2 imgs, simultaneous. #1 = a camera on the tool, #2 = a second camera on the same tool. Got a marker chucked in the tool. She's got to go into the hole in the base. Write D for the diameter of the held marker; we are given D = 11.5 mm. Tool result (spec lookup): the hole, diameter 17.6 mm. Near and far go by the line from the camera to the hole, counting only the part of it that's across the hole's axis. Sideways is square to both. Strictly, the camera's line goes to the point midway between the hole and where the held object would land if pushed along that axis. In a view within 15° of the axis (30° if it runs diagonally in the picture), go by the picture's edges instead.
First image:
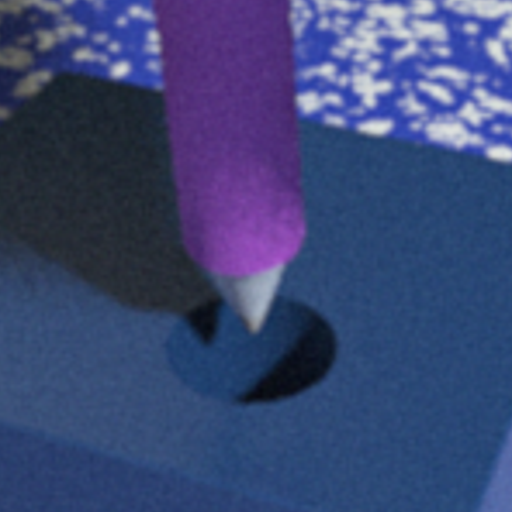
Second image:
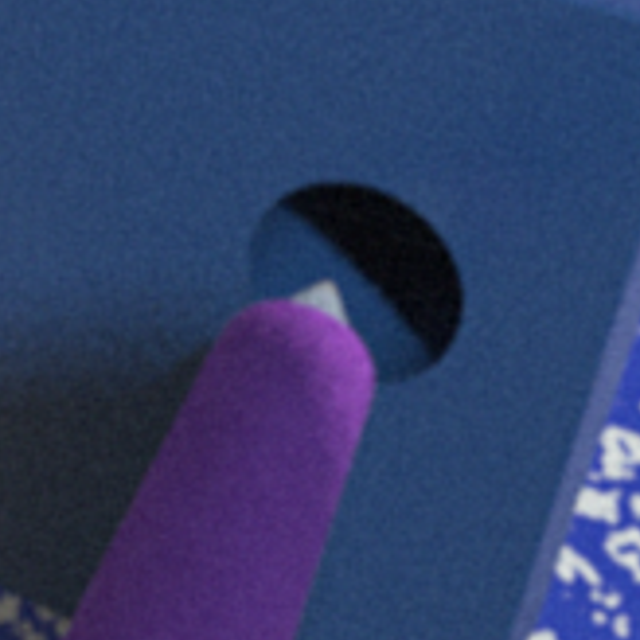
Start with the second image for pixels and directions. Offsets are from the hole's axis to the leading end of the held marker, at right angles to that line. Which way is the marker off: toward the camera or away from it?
Away from the camera, 1 mm.
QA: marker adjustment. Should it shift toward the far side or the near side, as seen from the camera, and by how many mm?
Near side, 1 mm
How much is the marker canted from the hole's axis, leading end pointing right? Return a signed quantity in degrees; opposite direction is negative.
-9
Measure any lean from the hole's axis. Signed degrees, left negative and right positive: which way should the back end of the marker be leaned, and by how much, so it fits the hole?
-9°
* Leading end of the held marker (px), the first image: x=252, y=327
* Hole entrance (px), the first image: x=251, y=346
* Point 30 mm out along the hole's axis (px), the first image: x=247, y=91
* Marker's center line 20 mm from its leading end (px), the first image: x=239, y=185
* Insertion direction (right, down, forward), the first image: [-0.03, 0.84, 0.54]
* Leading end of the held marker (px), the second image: x=327, y=288
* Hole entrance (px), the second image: x=351, y=284
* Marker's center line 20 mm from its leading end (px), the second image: x=274, y=415
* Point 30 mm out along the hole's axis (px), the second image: x=194, y=465
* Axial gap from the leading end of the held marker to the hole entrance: 1 mm
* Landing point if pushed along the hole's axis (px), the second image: x=332, y=282
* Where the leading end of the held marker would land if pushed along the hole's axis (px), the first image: x=252, y=335
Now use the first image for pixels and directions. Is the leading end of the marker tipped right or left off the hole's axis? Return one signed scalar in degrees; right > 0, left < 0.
3
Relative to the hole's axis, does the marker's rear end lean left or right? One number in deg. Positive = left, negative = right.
3
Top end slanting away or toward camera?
toward
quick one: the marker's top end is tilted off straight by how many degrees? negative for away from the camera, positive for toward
+9°
